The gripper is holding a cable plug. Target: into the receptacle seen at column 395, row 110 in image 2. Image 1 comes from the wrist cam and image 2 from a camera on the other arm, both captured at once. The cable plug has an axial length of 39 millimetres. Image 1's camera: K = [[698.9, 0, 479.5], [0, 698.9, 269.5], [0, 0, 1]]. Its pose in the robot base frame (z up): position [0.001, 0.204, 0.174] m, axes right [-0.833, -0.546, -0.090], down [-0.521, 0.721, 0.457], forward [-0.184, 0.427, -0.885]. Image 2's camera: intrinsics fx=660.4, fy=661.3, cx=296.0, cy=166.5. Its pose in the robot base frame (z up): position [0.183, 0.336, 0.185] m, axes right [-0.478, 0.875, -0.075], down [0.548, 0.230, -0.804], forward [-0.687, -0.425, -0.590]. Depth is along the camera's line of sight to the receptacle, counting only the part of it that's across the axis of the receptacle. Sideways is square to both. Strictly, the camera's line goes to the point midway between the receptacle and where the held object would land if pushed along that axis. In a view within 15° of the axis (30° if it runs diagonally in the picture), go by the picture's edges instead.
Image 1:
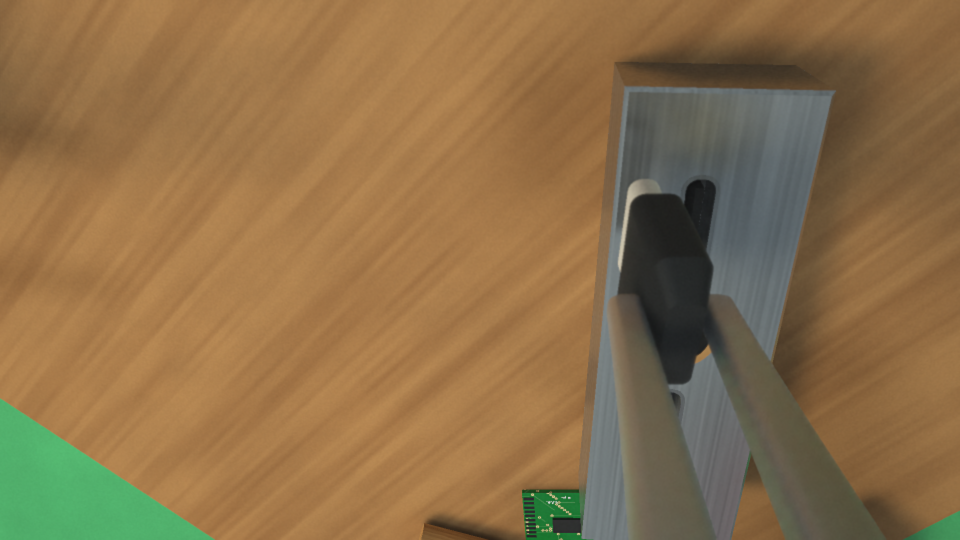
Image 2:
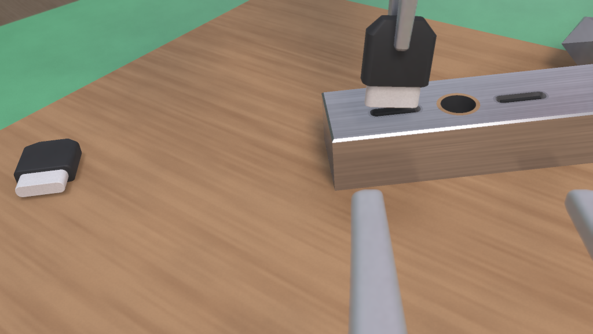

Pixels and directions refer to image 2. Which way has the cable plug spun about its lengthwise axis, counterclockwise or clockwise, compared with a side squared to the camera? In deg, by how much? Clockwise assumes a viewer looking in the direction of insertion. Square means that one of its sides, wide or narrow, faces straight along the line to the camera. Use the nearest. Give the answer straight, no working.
Counterclockwise, 15°
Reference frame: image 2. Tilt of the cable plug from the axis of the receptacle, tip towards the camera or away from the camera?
Towards
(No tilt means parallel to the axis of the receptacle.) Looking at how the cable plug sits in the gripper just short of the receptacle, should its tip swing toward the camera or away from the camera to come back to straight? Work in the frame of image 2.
Its tip should swing 7° away from the camera.
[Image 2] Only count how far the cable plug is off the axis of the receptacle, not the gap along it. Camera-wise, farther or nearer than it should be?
Nearer
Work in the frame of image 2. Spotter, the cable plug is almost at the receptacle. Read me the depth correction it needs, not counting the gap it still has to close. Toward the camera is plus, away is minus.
-15.8 mm
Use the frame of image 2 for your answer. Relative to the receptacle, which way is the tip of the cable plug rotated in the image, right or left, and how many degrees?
Left, 7 degrees
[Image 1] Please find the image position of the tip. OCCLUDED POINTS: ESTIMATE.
(637, 227)
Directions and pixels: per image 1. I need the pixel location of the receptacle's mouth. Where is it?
(695, 227)
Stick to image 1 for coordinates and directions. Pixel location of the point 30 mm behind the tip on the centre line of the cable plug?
(668, 314)
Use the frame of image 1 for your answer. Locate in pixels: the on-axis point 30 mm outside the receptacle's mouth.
(723, 289)
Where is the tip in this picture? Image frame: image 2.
(391, 104)
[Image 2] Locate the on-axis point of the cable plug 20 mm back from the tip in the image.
(397, 61)
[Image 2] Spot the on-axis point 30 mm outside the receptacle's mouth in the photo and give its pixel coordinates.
(396, 52)
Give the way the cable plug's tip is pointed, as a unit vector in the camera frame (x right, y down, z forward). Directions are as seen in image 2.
[-0.05, 0.86, 0.51]
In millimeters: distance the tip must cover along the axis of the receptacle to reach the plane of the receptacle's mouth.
12.9 mm
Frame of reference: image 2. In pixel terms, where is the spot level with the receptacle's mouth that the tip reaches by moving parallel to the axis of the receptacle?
(390, 129)
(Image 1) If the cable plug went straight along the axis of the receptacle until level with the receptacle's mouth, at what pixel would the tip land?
(631, 204)
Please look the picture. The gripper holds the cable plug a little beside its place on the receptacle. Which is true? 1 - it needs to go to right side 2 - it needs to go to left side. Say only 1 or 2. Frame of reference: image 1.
1
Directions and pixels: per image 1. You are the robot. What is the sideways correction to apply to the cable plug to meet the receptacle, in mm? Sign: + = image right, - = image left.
+11.6 mm
